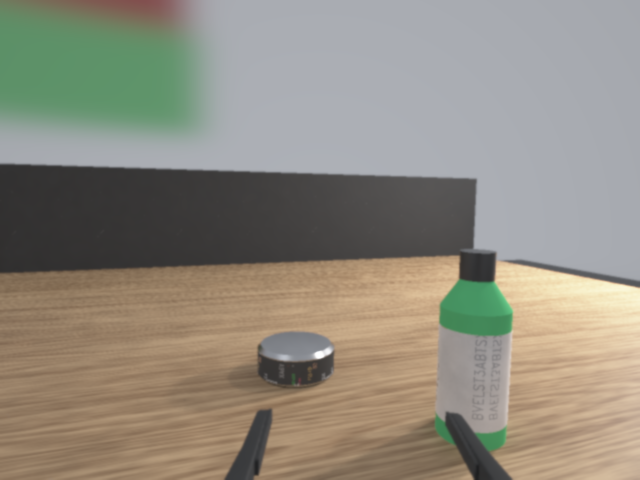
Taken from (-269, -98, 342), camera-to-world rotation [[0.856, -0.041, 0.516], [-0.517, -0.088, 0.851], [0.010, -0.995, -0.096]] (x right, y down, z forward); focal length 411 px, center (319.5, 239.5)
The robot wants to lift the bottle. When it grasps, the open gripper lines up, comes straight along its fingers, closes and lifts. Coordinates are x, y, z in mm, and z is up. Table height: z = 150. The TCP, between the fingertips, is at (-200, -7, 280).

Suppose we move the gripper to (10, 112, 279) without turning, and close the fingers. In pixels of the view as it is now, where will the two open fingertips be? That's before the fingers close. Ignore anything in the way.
(449, 280) and (511, 281)

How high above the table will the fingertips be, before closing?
129 mm

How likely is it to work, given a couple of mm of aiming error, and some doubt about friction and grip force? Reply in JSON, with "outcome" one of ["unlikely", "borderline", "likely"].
{"outcome": "borderline"}
